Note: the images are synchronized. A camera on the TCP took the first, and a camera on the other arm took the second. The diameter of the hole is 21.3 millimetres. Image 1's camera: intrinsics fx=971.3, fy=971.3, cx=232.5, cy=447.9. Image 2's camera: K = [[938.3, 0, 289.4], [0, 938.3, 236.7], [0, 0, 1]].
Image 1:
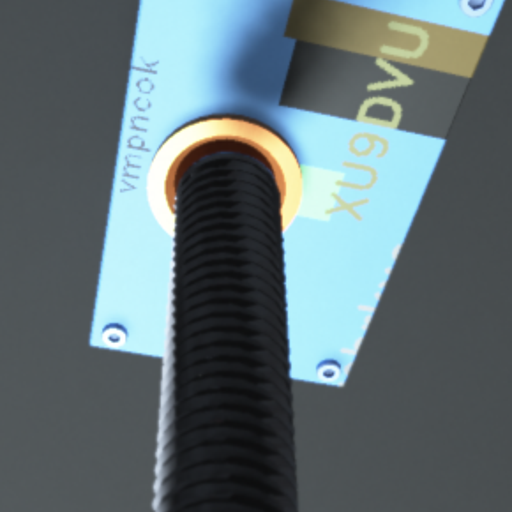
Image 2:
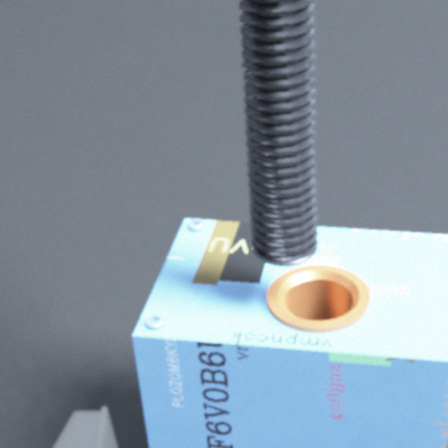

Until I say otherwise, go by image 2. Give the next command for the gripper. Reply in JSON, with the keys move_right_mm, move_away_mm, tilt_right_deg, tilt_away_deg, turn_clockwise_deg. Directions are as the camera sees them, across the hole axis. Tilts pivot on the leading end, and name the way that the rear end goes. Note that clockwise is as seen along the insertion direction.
{"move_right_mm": 9.8, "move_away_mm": -0.1, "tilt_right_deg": 0, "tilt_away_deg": 0, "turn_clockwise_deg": 0}
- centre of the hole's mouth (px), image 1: (225, 190)
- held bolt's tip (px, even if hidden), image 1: (228, 196)
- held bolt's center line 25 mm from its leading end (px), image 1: (227, 278)
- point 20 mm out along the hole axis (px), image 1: (224, 248)
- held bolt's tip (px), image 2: (285, 248)
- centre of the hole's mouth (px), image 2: (318, 294)
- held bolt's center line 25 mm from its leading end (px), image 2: (282, 176)
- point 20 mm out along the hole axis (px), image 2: (318, 240)
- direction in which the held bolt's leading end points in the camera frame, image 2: [0.02, 0.83, 0.56]
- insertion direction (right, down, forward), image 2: [0.02, 0.83, 0.56]
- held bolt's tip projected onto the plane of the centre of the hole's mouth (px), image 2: (286, 295)
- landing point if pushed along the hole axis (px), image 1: (228, 148)
